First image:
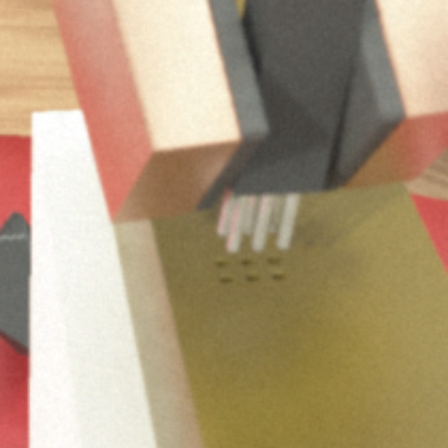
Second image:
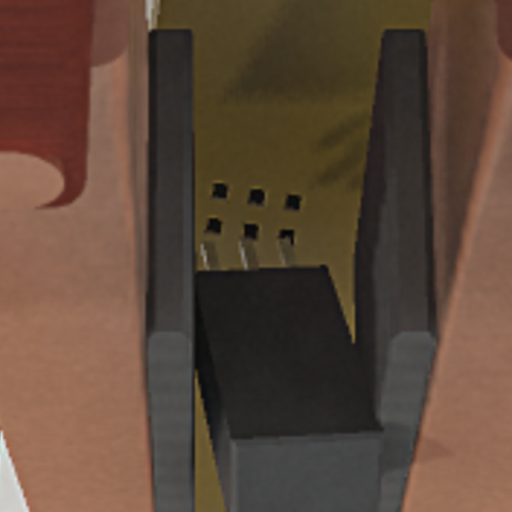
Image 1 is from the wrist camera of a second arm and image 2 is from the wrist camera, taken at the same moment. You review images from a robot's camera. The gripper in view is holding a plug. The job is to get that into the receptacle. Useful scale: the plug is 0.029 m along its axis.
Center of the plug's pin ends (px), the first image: (252, 239)
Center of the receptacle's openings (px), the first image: (250, 268)
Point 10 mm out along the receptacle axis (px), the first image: (257, 181)
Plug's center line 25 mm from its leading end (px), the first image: (304, 5)
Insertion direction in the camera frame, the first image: [-0.08, 0.89, 0.45]
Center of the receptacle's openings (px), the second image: (254, 214)
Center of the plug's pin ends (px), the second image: (245, 262)
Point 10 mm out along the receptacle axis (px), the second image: (256, 277)
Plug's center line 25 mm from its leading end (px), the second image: (298, 452)
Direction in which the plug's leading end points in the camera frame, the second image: [-0.11, -0.60, 0.79]
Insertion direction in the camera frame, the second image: [0.00, -0.59, 0.81]
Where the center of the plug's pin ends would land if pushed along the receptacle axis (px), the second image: (245, 234)
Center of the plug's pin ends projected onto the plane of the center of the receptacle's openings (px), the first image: (249, 278)
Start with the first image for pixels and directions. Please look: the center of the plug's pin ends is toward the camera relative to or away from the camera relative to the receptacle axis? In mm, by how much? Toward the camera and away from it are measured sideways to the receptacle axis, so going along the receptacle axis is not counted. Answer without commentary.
Toward, 1.6 mm
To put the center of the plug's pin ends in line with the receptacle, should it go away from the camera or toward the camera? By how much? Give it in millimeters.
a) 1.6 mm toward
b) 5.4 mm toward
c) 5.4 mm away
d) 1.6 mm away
d
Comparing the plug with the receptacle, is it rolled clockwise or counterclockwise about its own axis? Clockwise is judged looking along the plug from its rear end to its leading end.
Counterclockwise
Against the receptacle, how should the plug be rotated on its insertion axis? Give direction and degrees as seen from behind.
Clockwise 9°
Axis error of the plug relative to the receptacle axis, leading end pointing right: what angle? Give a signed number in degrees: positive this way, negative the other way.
-6
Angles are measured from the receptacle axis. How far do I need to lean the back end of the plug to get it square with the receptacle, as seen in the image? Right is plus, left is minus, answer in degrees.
-6°
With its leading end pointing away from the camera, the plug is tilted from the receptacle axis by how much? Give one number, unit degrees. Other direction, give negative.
-1
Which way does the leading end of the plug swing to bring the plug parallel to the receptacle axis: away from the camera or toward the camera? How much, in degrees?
Away, 1°
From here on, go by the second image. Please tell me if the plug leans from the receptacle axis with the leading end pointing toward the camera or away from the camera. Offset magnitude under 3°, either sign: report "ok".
ok
